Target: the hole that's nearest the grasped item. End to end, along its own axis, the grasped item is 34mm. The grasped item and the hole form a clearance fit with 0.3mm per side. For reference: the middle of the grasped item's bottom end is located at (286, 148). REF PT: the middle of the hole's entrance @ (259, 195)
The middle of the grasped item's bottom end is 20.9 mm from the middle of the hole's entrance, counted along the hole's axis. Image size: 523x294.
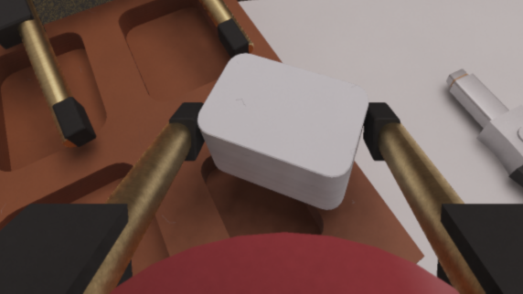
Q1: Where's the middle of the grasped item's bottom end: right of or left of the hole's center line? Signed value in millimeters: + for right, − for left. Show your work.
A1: Lower end at (286, 148), hole at (259, 195)
Gap along the axis ≈ 20.9 mm
Pushed straight in, it lands at (287, 168)
Its miss has a component of 29.3 px right
Scale that way ≈ 2.25 px/mm
Offset = 29.3 / 2.25 = 13.0 mm
Final answer: 13.0

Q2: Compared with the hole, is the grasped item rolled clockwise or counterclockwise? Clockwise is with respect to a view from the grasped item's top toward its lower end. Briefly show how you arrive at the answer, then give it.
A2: Across its lower end, its midline runs from (227, 127) to (351, 170)
Matched to the hole, that would run from (256, 99) to (323, 207)
So it's rolled about 39° counterclockwise
Final answer: Counterclockwise

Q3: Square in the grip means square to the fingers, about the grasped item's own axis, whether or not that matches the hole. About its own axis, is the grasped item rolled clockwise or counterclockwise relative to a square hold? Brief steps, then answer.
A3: Across its lower end, its midline runs from (227, 127) to (351, 170)
Square in the fingers, that would run from (221, 149) to (353, 147)
So it's rolled about 21° clockwise
Final answer: Clockwise

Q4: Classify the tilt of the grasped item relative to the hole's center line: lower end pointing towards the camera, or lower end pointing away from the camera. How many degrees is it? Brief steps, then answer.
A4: Lower end at (286, 148)
30 mm back along its center line: (284, 112)
If it were straight, that would be at (286, 111)
The difference has a component of 1.3 px towards the camera
At about 2.45 px/mm, that's 1.3 / 2.45 = 0.5 mm
Its top leans asin(0.5 / 30) = 1° that way, so its lower end points away from the camera
Final answer: Away, 1°

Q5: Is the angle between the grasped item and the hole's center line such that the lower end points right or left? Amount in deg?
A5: Right, 2°

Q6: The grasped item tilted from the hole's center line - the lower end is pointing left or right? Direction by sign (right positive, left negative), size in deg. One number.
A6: 2

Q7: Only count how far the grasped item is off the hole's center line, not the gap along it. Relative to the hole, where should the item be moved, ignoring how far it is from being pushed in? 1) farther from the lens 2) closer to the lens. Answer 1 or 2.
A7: 2

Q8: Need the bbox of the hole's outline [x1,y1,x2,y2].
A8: [196, 126, 330, 283]

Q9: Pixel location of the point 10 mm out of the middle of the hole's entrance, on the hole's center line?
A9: (258, 186)

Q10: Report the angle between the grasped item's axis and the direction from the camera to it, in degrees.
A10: 24°
